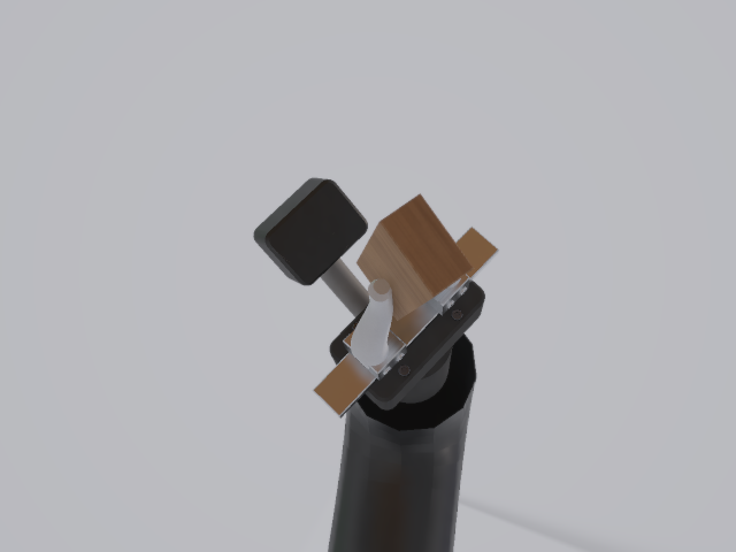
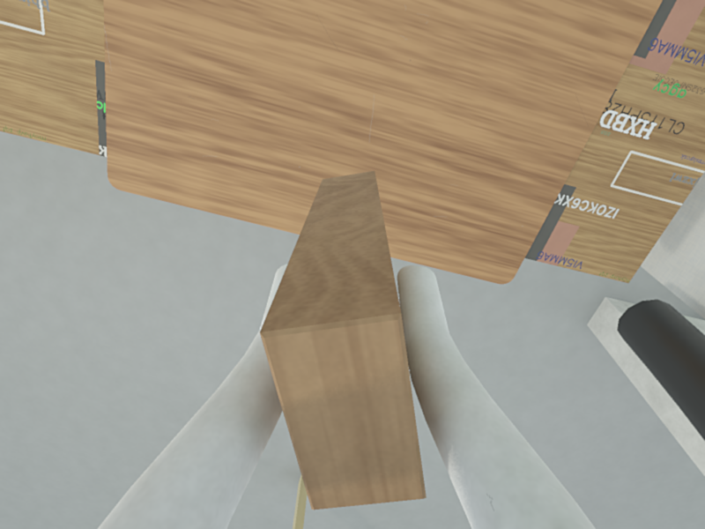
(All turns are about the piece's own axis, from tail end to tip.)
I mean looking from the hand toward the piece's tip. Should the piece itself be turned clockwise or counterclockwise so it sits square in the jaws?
Clockwise

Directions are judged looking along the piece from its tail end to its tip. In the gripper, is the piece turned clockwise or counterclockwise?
Counterclockwise

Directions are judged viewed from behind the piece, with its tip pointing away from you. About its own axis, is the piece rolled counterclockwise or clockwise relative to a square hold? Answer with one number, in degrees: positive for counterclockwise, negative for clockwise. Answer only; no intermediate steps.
10

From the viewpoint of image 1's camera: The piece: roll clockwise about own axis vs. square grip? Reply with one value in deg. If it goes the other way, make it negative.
10
